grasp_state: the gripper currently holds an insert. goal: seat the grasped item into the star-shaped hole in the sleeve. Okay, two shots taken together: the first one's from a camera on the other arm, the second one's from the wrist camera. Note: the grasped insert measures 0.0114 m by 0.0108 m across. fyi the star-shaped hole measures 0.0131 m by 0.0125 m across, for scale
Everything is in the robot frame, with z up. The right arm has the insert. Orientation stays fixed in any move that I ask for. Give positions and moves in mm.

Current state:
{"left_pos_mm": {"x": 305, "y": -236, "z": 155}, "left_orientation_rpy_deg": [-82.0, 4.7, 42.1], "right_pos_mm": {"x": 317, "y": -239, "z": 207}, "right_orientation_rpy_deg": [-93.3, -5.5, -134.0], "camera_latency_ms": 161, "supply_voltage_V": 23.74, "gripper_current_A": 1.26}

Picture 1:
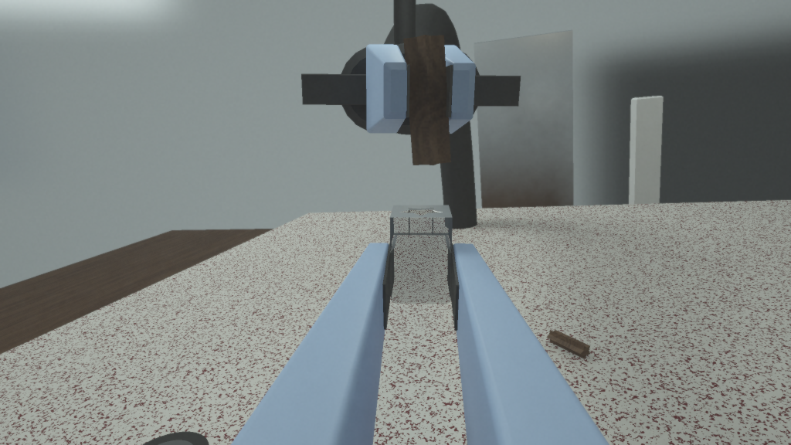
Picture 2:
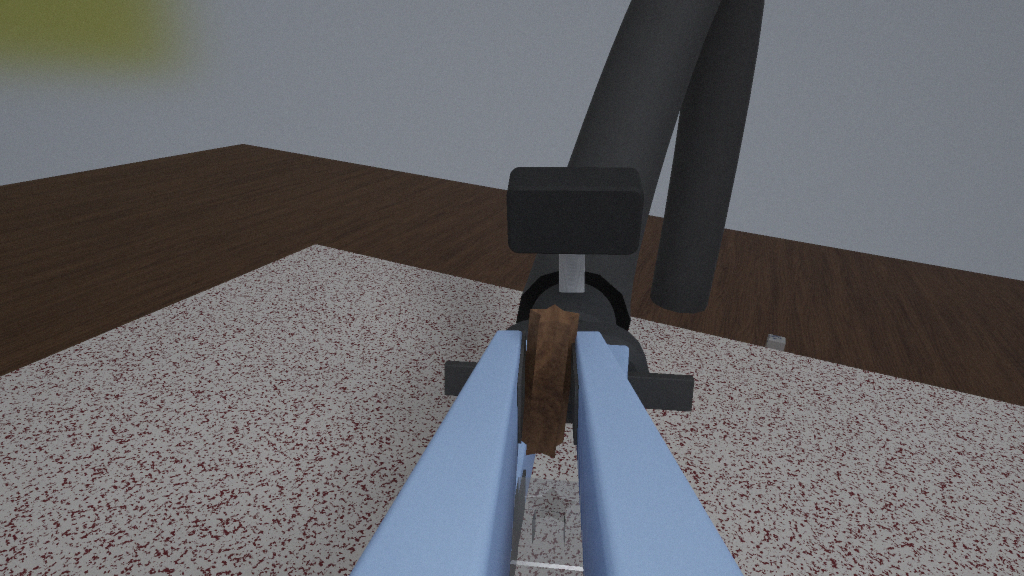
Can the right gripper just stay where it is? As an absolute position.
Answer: {"x": 317, "y": -239, "z": 207}
